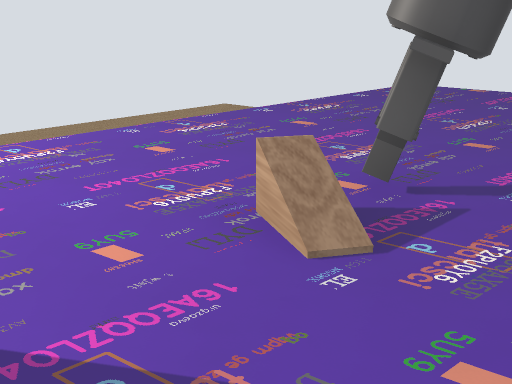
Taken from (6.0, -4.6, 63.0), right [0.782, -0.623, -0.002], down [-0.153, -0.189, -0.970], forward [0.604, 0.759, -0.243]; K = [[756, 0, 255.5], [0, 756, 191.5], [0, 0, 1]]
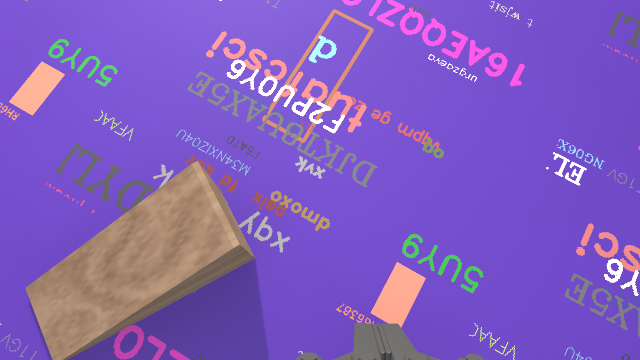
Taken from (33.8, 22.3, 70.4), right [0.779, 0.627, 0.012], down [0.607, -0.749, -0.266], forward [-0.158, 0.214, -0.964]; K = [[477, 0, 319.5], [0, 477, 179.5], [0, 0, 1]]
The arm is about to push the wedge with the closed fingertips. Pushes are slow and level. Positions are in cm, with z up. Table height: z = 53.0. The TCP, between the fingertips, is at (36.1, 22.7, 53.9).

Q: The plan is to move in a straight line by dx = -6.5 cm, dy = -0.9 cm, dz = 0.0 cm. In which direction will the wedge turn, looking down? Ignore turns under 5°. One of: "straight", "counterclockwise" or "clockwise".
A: counterclockwise

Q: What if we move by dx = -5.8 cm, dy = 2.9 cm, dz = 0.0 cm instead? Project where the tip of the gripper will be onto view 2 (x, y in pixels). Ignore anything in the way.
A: (296, 172)
